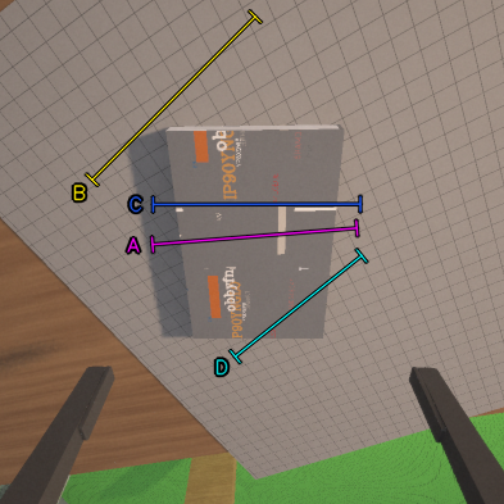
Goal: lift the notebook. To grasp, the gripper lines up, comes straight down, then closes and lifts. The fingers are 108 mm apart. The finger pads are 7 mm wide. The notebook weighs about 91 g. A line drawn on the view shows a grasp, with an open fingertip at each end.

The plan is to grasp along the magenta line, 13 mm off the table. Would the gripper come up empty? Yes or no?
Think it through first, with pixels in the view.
Open fingertips: [152, 244] and [356, 228]
Way in: clear.
Between the pads: nothing. They close 2 mm short of it.
Answer: Yes
